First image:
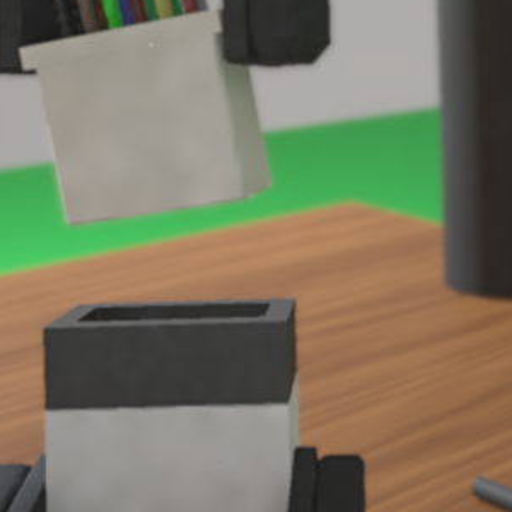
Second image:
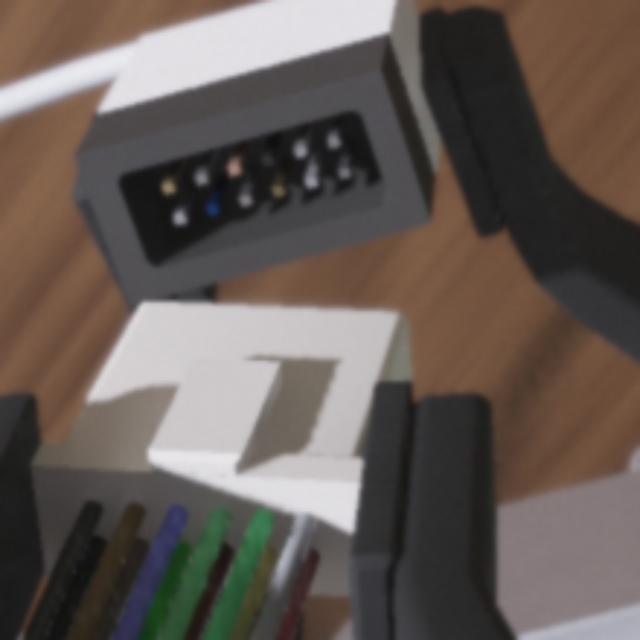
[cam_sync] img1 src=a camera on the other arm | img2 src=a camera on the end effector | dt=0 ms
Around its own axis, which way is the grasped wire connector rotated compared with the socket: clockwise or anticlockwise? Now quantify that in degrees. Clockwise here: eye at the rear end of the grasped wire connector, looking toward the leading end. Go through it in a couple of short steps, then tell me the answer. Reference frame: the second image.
Across its leading end, its midline runs from x=145, y=347 to x=411, y=359
Matched to the socket, that would run from x=153, y=376 to x=405, y=329
So it's rolled about 15° clockwise
Answer: Clockwise, 15°
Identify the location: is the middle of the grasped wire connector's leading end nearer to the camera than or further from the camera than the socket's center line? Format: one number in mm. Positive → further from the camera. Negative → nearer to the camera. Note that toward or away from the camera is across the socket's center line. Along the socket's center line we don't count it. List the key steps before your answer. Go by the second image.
The second image: leading end at x=277, y=353, socket at x=253, y=189
The first image: leading end at x=170, y=206, socket at x=176, y=311
Let g be the gap along the axis, d the offset away from the second image's camera, and s the offset to the right in the second image
s ≈ 4.6 mm
In the second image it looks 9.6 mm out along the axis: 0.45 g + 0.89 d - 0.04 s = 9.6
In the first image it looks 9.6 mm out along the axis: 0.98 g - 0.13 d - 0.12 s = 9.6
Solving: g = 11.1 mm, d = 5.4 mm
Answer: 5.4
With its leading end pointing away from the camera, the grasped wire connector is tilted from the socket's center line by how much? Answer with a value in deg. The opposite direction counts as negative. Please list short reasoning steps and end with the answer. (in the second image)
Leading end at x=277, y=353
10 mm back along its center line: x=235, y=453
If it were straight, that would be at x=255, y=440
The difference has a component of 19.2 px further from the camera
At about 14.67 px/mm, that's 19.2 / 14.67 = 1.3 mm
Its rear end leans asin(1.3 / 10) = 7° that way, so its leading end points nearer to the camera
Answer: -7
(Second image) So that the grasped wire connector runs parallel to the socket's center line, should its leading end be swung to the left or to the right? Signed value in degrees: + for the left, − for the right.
6
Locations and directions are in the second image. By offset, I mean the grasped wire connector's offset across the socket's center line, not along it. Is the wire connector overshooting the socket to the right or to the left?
right
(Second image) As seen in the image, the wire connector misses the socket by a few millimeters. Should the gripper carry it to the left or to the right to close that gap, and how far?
To the left, 4.6 mm
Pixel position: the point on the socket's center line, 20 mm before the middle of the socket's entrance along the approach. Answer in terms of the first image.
x=171, y=111
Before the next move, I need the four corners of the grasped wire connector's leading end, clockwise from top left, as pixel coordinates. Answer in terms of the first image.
x=64, y=227, x=104, y=211, x=274, y=186, x=246, y=200
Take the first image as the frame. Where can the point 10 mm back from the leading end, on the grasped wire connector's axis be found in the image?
x=150, y=100
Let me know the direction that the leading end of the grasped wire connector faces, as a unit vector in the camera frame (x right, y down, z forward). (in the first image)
[0.18, 0.98, 0.05]
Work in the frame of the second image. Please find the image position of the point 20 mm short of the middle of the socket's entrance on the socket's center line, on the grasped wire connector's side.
x=205, y=334
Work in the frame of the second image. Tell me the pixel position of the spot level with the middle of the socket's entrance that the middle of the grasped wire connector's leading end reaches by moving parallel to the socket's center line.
x=297, y=271
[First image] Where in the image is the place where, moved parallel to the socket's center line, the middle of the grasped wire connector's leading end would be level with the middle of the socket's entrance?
x=173, y=326
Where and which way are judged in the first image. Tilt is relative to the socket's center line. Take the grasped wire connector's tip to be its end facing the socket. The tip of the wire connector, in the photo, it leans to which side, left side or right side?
right
